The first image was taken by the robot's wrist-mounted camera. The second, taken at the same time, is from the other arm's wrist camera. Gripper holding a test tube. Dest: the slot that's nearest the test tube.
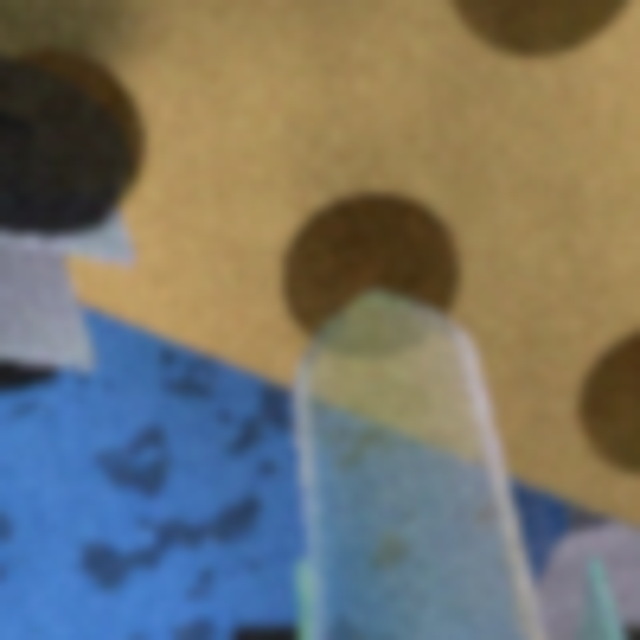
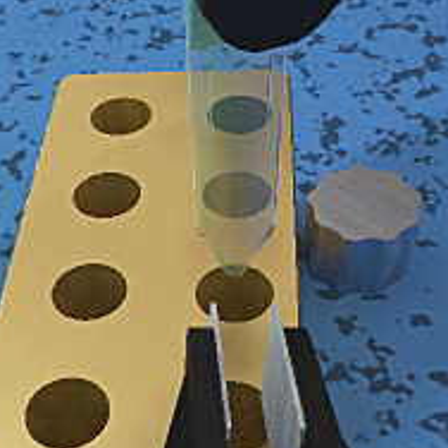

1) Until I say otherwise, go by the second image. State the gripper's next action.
It's lined up and straight, so slide it straight in.
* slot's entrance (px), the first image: (371, 277)
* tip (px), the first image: (375, 312)
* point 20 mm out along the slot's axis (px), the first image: (386, 376)
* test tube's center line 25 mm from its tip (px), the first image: (396, 445)
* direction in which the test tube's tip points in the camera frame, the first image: [0.00, -0.60, 0.80]
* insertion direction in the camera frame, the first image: [0.00, -0.61, 0.80]
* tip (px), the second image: (235, 270)
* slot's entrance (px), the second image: (234, 292)
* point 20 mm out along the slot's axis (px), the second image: (235, 226)
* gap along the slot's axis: 7.2 mm
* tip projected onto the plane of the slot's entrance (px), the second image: (235, 292)
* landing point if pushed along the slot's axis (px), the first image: (370, 278)
